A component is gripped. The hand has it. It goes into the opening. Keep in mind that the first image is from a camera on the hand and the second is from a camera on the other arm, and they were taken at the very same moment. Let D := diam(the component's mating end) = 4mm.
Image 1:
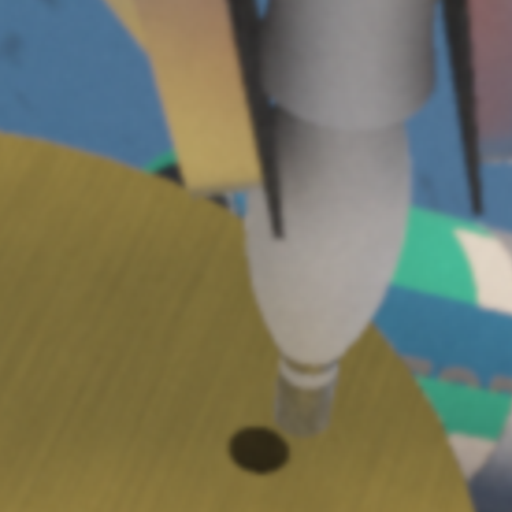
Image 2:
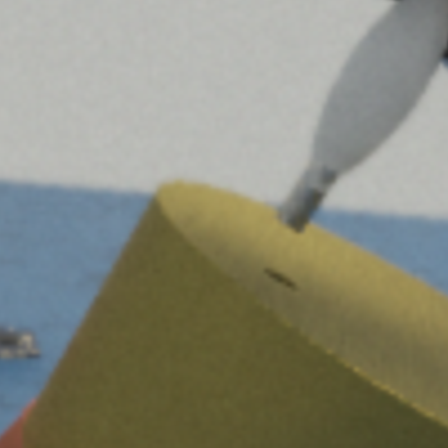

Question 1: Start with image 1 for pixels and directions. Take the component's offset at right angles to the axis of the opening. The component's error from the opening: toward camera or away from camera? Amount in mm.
Toward camera, 1 mm.
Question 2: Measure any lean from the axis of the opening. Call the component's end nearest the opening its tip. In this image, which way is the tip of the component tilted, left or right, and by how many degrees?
Right, 3 degrees
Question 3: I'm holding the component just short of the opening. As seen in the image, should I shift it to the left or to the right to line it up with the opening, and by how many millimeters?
To the left, 3 mm
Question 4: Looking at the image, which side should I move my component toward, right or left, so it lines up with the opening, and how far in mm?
Left, 3 mm
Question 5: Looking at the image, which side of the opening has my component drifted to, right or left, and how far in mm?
Right, 3 mm
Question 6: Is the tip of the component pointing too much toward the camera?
No
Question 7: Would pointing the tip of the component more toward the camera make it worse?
No
